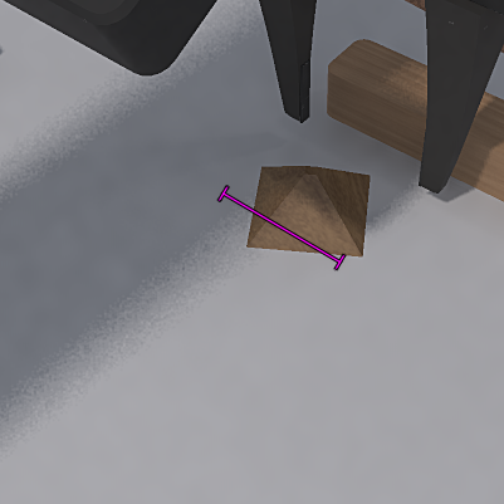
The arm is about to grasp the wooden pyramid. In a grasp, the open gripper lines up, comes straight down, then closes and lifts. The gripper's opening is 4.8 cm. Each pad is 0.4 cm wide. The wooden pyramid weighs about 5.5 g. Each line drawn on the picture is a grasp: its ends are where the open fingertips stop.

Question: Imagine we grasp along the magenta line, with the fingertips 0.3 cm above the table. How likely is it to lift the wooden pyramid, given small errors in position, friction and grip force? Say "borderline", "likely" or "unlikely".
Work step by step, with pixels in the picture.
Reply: Open fingertips: (223, 193) and (339, 262)
Way in: clear.
The fingers overlap it by 0.8 cm from their tips.
They meet a corner or a slope.
That's too steep for friction to hold.
Answer: unlikely
